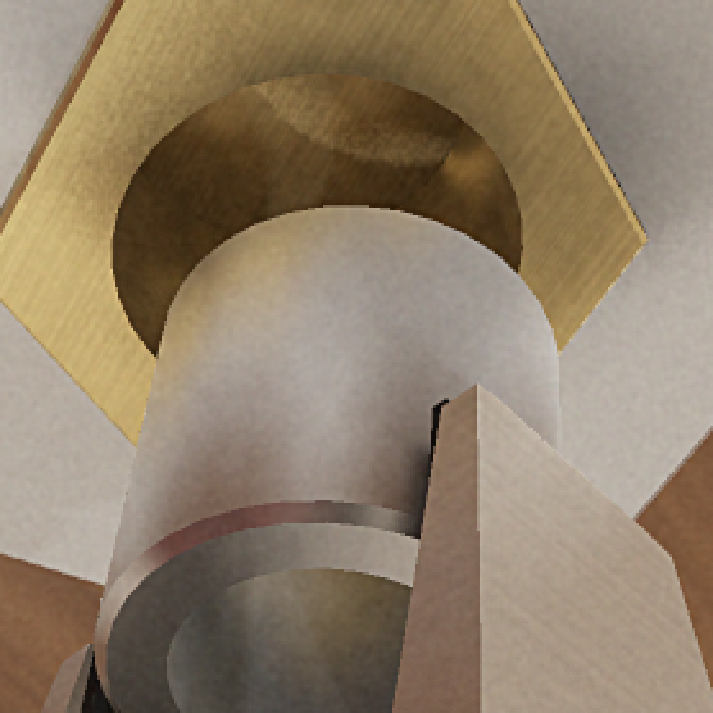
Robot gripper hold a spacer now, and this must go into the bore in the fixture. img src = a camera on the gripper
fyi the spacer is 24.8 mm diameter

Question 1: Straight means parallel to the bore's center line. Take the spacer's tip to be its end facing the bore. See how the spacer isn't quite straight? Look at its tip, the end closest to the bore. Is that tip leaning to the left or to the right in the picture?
Right
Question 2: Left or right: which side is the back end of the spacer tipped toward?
Left
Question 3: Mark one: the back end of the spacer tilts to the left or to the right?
left
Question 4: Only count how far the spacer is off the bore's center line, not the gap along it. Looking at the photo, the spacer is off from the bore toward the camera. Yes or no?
No
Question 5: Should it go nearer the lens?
Yes
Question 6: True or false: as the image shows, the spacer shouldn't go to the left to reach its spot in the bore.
False
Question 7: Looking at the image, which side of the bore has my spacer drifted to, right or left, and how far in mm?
Right, 1.3 mm
